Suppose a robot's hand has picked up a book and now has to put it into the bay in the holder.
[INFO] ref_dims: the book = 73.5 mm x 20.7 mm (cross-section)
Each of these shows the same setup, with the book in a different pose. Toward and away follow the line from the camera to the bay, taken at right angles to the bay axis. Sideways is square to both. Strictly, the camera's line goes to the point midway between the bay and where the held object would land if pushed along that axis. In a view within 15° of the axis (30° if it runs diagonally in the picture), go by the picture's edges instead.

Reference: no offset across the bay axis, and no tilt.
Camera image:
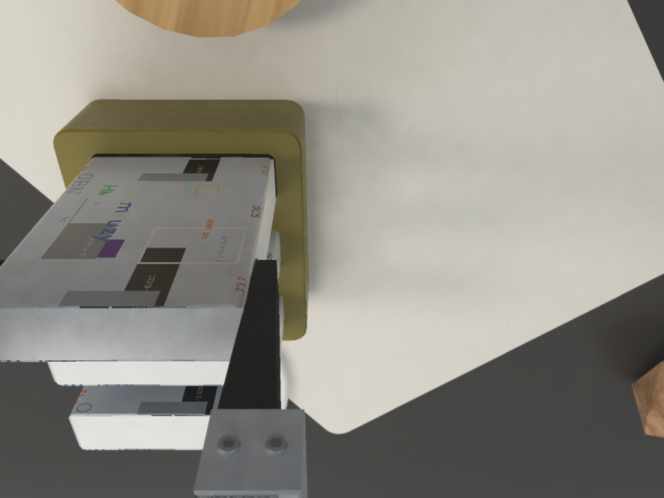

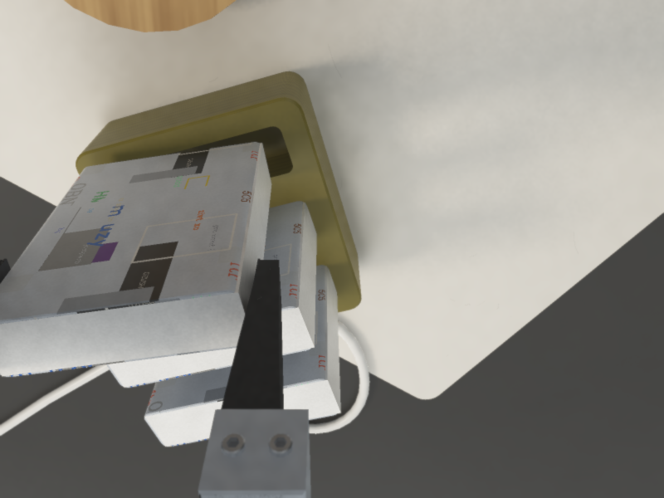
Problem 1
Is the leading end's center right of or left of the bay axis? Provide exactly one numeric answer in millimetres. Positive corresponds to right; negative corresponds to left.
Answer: -7.9
